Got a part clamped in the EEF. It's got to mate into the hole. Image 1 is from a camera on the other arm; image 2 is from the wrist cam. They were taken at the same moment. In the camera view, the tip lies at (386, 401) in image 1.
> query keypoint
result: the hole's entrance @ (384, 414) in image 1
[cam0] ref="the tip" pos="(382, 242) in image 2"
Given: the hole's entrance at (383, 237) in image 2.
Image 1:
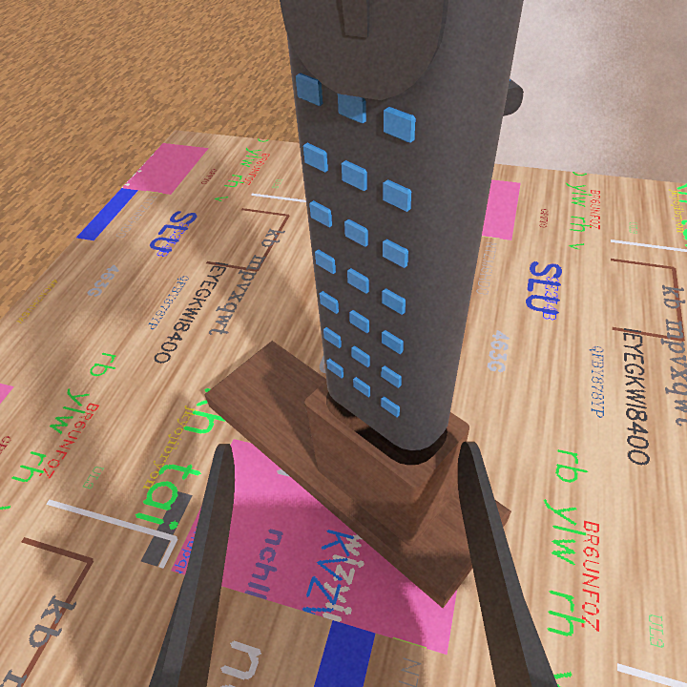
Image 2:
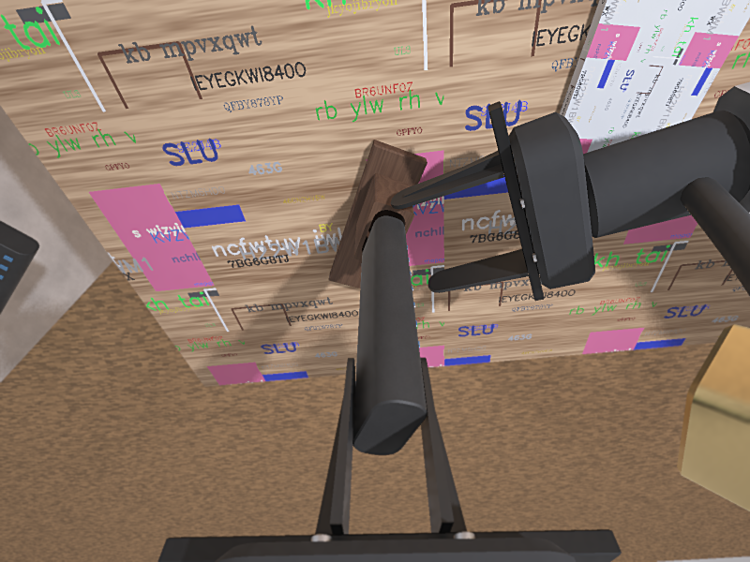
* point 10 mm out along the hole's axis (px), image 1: (384, 394)
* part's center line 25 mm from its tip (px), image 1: (387, 343)
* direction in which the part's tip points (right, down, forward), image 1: [0.05, 0.65, 0.76]
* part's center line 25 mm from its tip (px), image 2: (383, 266)
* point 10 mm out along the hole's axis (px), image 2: (383, 246)
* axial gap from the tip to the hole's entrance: 6.4 mm
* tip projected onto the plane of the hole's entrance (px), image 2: (382, 236)
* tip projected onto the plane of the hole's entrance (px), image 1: (386, 413)
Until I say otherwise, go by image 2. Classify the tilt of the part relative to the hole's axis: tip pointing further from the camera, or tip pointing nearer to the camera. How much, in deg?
1 degree further
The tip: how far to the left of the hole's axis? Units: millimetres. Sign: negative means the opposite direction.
0.2
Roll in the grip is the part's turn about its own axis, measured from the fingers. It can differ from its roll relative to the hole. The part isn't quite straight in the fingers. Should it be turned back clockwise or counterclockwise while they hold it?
It should be turned back counterclockwise, 19 degrees.
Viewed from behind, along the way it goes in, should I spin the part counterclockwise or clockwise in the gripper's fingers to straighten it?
counterclockwise
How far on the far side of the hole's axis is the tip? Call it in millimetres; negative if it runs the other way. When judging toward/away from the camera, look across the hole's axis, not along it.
-0.4
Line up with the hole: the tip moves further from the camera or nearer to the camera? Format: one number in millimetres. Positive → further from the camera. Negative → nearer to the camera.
0.4
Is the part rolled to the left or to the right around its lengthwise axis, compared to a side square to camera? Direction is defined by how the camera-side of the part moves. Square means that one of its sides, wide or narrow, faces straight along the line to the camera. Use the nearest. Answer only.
right
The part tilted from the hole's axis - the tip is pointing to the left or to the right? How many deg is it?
0 degrees
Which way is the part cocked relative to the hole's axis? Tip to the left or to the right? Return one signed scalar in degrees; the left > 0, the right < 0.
0
